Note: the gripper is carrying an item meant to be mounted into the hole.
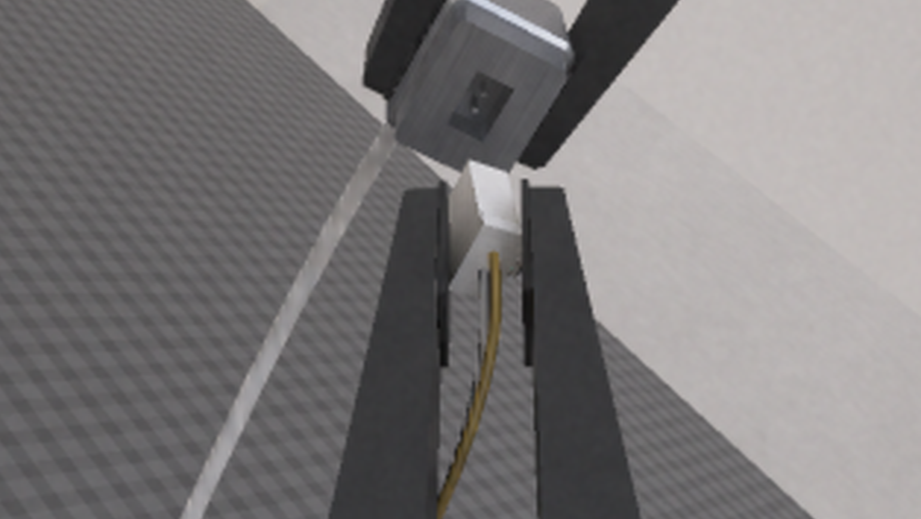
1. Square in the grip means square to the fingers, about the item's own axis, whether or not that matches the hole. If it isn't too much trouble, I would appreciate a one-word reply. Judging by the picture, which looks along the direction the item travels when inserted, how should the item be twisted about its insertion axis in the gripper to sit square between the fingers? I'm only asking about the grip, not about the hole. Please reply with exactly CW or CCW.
CCW
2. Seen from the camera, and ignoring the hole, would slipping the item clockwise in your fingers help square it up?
No
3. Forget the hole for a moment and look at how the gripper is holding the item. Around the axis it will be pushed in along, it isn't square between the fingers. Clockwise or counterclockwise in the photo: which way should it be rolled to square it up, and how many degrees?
counterclockwise, 26.5 degrees
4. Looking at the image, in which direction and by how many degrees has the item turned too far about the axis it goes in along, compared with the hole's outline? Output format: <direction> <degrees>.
counterclockwise 4.6
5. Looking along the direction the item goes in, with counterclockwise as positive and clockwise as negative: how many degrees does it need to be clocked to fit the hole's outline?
-4.6°
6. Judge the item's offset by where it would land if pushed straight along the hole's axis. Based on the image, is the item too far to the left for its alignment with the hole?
Yes
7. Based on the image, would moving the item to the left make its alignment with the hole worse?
Yes
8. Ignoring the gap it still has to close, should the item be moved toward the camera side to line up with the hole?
Yes
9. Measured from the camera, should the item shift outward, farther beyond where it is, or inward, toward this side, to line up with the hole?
Inward
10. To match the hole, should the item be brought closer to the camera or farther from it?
Closer
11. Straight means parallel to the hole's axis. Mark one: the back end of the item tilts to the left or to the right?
right
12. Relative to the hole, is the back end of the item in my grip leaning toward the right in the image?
Yes
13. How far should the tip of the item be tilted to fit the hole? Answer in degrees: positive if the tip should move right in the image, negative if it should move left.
+4.6°
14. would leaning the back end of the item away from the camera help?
no
